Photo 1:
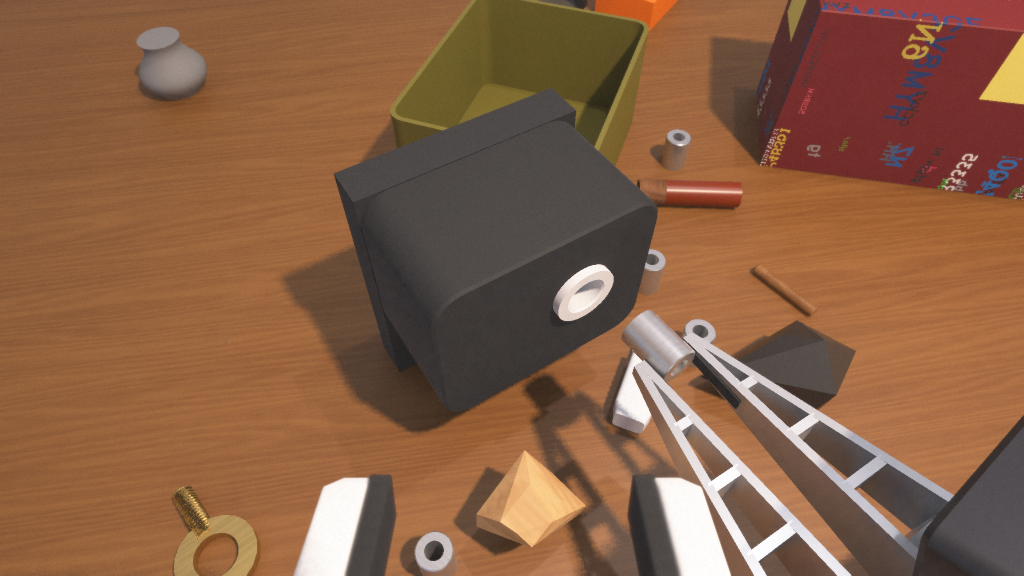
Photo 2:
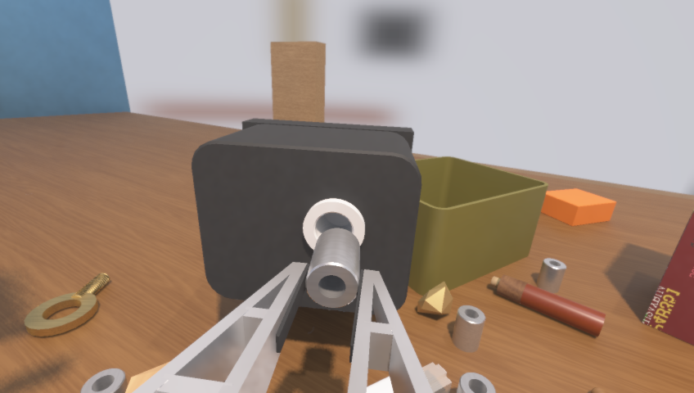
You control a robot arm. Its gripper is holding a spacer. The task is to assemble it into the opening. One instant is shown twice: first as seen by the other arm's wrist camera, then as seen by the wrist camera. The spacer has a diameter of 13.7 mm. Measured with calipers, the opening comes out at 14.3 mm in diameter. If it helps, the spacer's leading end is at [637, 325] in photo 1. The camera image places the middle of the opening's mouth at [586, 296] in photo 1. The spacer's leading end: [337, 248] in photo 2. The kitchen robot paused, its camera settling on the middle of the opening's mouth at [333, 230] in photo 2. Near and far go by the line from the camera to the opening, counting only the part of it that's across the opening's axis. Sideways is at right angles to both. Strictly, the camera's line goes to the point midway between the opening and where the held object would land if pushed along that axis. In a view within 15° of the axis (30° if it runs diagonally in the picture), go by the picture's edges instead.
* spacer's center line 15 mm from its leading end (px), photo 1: [670, 358]
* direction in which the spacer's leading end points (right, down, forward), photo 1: [-0.58, -0.65, 0.49]
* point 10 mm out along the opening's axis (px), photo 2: [329, 243]
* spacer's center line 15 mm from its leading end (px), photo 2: [333, 277]
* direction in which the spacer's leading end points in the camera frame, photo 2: [0.05, -0.35, 0.93]
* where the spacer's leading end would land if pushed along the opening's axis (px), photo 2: [345, 219]
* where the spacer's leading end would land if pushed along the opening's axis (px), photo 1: [597, 282]
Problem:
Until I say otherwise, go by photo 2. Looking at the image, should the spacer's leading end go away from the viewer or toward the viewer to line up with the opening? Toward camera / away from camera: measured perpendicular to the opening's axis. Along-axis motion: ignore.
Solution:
away
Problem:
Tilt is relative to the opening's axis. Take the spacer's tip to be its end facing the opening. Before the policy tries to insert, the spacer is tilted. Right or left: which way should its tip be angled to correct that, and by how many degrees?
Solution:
Right, 3 degrees
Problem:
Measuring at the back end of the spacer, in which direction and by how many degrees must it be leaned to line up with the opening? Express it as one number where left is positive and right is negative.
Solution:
+3°
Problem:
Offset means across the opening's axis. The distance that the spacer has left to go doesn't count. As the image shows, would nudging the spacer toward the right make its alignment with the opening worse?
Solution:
Yes
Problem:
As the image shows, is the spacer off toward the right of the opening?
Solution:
Yes
